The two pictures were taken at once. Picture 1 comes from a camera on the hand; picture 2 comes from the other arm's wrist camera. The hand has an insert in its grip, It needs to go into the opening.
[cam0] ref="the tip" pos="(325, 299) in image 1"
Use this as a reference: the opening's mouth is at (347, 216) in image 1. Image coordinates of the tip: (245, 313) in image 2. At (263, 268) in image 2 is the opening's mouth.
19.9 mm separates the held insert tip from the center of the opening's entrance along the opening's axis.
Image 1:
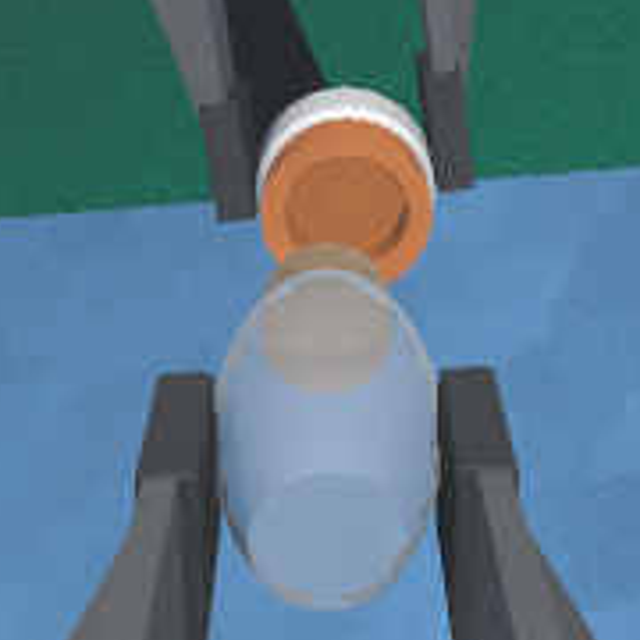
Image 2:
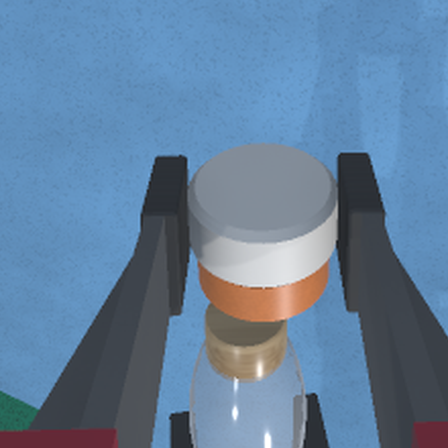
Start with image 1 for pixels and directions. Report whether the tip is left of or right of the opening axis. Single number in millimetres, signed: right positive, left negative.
-4
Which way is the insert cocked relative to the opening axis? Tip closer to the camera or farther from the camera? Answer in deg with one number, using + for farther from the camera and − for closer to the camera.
0
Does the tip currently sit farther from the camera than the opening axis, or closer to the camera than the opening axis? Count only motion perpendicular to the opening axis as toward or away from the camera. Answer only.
Farther
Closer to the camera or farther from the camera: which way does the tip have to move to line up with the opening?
Closer
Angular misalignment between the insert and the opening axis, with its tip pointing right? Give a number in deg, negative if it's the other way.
0
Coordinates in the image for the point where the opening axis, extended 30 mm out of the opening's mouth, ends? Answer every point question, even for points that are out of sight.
(351, 293)
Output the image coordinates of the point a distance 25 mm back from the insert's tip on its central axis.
(326, 378)
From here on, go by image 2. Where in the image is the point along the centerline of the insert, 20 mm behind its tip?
(246, 370)
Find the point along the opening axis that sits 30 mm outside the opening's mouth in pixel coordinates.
(264, 360)
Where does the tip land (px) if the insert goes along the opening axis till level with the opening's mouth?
(244, 252)
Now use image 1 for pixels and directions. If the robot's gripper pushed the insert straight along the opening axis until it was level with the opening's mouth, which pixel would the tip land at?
(325, 247)
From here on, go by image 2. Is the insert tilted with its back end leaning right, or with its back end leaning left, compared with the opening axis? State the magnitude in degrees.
0 degrees
